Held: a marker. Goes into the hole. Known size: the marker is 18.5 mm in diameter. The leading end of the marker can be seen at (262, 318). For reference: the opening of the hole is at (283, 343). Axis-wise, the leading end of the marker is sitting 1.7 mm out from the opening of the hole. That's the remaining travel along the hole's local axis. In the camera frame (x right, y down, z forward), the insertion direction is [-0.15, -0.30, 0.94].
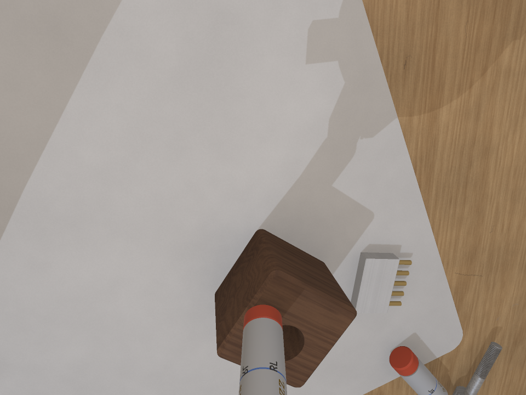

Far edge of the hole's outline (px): (287, 360)
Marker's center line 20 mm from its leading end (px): (262, 351)
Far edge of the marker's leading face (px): (266, 330)
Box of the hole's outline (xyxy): [261, 325, 304, 361]
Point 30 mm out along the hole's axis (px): (297, 392)
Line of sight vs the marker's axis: 43 degrees
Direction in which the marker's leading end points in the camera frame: [0.00, -0.40, 0.91]
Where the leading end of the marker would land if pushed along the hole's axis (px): (262, 316)
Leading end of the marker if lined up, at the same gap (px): (283, 346)
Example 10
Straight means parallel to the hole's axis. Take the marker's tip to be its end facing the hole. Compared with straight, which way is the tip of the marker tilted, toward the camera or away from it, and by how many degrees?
Toward the camera, 4°
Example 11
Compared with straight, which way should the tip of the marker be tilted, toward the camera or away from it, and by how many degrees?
Away from the camera, 4°
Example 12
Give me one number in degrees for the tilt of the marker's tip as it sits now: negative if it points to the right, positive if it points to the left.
-10°
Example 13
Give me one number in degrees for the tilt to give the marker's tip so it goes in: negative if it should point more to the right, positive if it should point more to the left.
+10°
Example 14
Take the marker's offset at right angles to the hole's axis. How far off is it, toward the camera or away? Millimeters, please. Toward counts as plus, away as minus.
+20.0 mm
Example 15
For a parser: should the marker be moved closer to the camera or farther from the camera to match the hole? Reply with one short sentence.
It should be moved farther from the camera.
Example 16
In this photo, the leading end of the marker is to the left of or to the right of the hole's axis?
Left
